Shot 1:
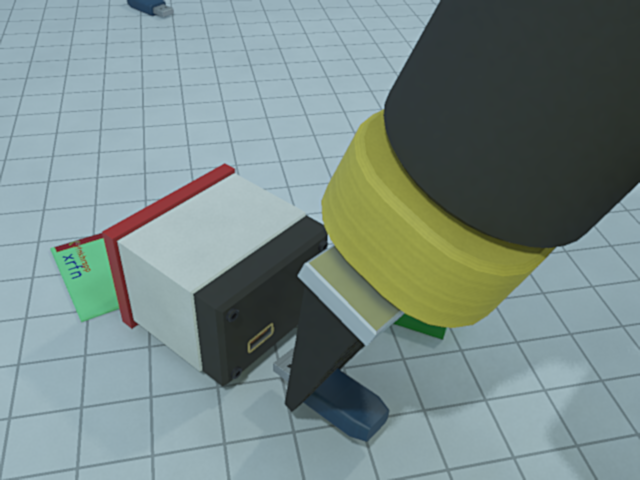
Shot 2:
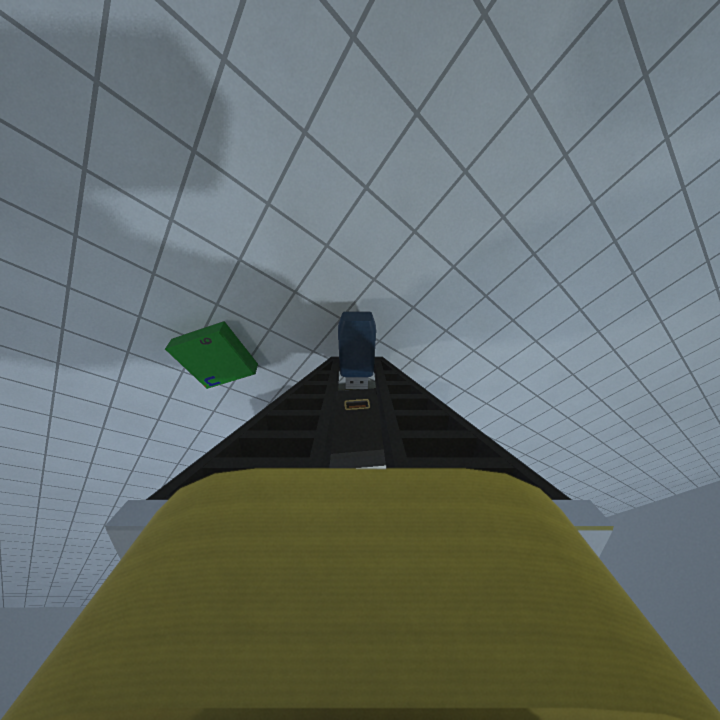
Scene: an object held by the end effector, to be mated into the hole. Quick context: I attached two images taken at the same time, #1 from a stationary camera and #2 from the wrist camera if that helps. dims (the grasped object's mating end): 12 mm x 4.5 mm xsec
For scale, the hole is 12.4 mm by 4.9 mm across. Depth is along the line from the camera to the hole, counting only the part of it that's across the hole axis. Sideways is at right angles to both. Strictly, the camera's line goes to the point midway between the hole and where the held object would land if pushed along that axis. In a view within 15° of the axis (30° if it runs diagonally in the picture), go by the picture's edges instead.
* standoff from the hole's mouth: 12 mm
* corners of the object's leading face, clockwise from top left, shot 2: (345, 383), (367, 383), (367, 389), (345, 389)

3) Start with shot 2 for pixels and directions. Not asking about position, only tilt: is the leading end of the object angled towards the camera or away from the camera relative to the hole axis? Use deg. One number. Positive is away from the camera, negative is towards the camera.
0
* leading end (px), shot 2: (356, 386)

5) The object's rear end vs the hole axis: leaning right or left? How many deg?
0°
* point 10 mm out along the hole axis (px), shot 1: (279, 351)
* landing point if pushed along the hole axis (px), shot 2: (356, 400)

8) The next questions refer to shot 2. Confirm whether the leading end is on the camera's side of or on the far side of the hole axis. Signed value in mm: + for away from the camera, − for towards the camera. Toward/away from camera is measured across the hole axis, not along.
+3

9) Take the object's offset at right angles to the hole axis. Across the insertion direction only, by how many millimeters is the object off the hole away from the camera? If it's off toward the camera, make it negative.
+3 mm
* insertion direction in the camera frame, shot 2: [0.00, 0.75, 0.66]
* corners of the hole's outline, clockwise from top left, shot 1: (249, 342), (271, 324), (271, 333), (249, 351)
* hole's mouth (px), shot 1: (260, 337)
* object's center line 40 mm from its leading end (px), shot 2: (357, 326)

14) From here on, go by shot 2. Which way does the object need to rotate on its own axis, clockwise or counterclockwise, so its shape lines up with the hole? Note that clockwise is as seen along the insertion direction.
counterclockwise
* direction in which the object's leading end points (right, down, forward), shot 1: [-0.77, -0.44, 0.47]
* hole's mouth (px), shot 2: (357, 404)
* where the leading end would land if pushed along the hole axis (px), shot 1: (260, 343)
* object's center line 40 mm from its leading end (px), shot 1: (365, 416)
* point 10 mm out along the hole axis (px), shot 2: (357, 392)
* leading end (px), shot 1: (283, 358)
